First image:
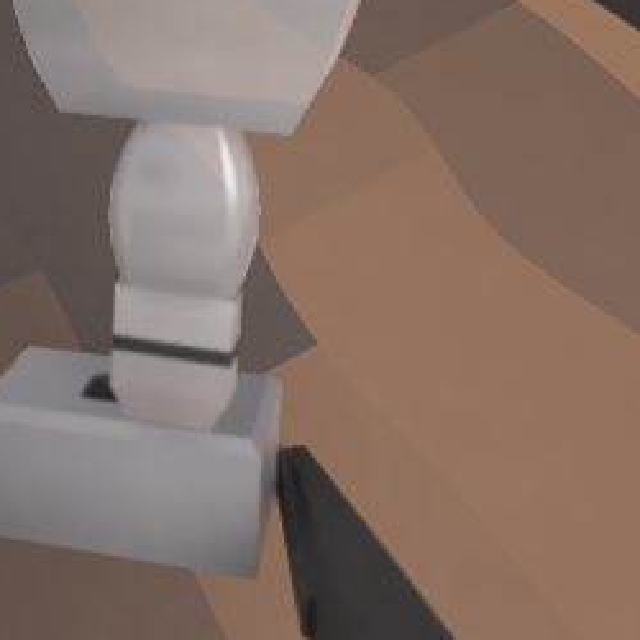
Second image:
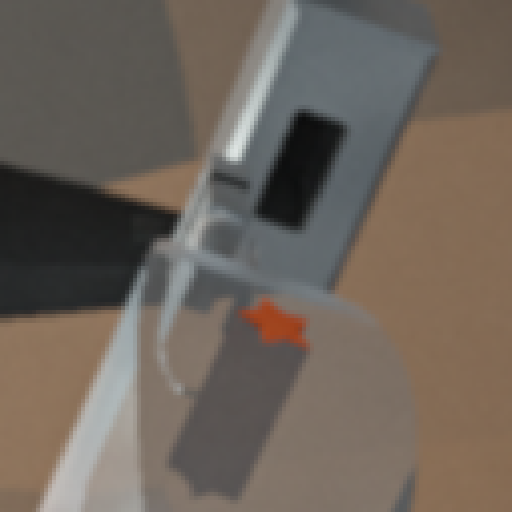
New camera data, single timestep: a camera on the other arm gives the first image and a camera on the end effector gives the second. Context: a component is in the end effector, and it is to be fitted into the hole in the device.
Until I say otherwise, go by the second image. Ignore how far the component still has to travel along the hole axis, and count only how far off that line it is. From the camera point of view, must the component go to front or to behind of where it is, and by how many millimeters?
To front, 1 mm
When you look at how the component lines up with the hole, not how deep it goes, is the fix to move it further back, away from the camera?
No
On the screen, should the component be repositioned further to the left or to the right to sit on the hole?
It should be repositioned further to the right.
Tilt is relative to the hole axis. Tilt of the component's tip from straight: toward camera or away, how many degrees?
Toward, 2.2°
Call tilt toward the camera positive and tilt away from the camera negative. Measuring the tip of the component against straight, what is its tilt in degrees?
+2.2°
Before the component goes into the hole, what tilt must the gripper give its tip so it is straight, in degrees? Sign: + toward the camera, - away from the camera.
-2.2°
